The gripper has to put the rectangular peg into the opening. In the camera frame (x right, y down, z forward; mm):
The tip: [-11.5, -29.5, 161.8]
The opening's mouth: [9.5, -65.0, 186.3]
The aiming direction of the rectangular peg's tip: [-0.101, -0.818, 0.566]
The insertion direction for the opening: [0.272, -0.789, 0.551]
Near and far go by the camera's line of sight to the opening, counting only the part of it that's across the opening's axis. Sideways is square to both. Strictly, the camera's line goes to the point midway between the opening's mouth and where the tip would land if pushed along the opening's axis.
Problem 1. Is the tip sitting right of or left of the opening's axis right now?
Left
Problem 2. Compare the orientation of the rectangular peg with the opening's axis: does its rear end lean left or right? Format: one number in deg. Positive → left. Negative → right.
-21
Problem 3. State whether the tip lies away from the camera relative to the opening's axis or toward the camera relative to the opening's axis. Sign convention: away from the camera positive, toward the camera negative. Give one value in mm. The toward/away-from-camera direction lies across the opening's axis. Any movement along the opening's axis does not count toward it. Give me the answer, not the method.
+3.0
